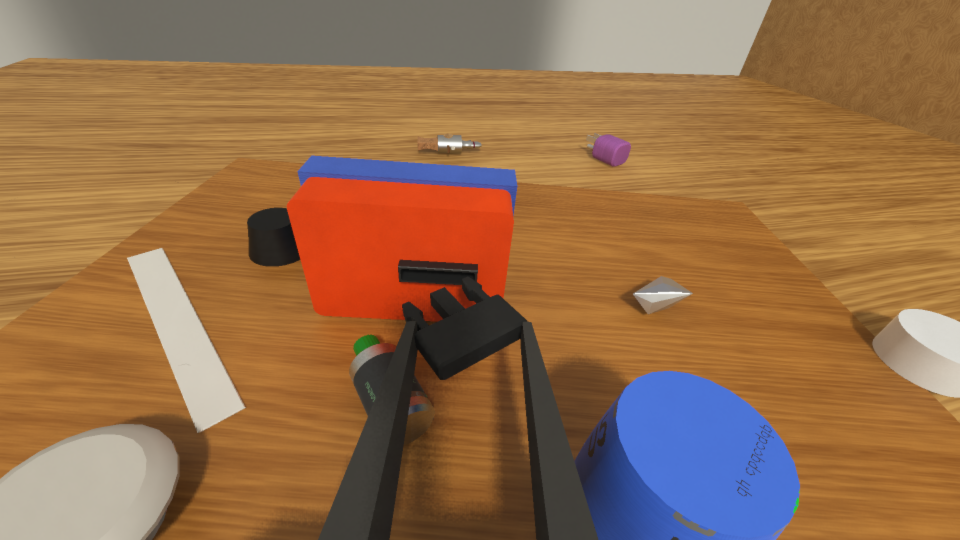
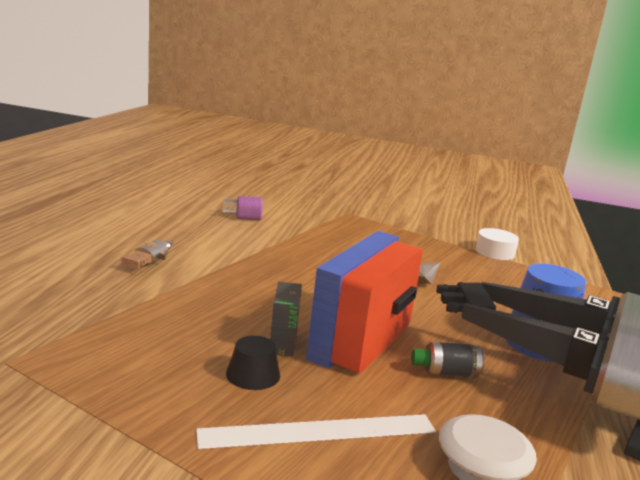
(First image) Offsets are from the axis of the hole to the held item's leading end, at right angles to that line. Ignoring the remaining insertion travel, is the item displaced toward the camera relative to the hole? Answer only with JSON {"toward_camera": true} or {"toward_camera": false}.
{"toward_camera": true}

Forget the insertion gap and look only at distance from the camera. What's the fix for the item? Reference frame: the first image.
Move it away from the camera.

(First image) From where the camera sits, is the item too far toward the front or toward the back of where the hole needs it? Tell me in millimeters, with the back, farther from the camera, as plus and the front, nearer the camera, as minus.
-11.6 mm

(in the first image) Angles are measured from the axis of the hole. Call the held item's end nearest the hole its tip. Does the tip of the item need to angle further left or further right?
Further right

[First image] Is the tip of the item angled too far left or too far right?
Too far left

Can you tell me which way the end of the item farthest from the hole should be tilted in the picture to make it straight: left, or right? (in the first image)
Left

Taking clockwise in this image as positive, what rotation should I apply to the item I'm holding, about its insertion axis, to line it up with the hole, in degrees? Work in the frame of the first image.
+3.8°

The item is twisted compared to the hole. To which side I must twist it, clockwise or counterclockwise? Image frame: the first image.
Clockwise

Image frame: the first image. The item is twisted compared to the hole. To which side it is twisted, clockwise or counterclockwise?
Counterclockwise

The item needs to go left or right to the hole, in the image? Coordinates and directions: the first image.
Left
